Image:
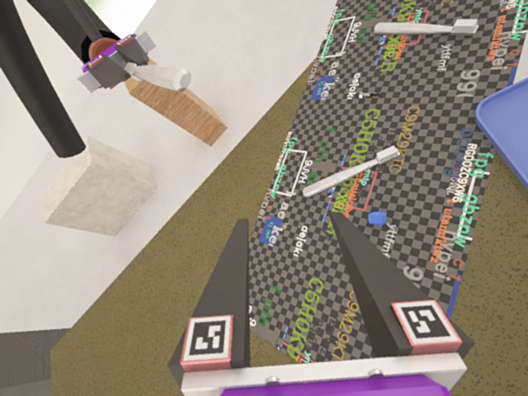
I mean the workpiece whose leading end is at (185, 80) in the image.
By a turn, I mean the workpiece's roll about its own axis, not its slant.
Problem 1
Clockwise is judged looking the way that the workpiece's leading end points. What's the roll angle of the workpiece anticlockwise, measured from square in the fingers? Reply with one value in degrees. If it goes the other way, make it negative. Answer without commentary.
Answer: -19
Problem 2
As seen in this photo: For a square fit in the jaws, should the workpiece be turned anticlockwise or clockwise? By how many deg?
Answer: Clockwise, 19 deg
